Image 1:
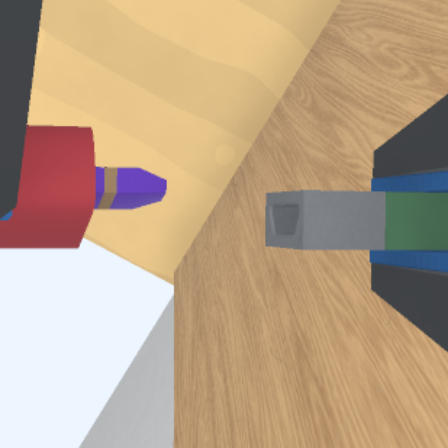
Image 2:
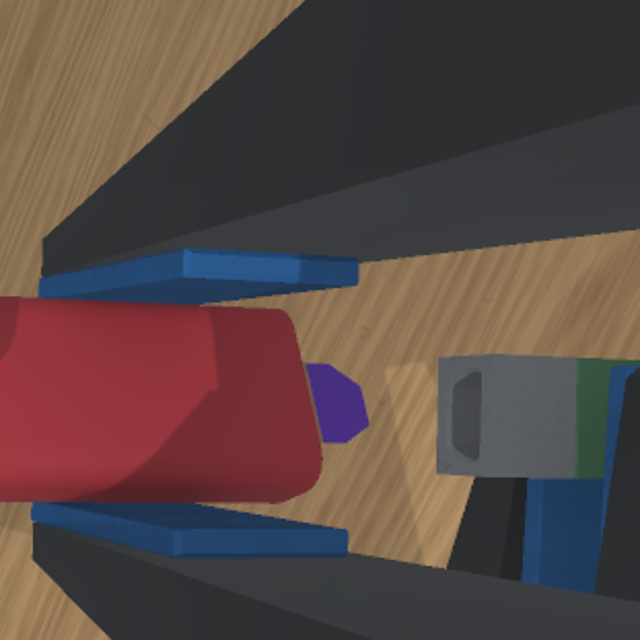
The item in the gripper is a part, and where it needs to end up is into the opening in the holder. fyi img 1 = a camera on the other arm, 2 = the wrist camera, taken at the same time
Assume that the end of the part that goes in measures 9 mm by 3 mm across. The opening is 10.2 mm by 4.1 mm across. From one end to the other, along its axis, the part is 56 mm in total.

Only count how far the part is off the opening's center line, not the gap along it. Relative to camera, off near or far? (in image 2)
Near
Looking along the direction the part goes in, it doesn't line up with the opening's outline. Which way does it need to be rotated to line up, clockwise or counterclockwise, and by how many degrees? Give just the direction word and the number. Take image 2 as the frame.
clockwise 20
